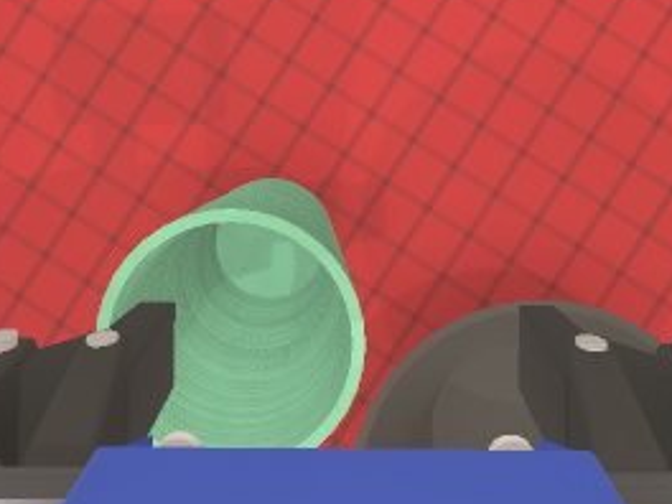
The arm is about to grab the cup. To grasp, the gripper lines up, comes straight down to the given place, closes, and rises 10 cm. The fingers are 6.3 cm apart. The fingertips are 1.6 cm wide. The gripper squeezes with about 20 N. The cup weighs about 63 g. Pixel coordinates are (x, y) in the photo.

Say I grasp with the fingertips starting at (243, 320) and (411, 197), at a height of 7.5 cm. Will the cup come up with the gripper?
Yes.
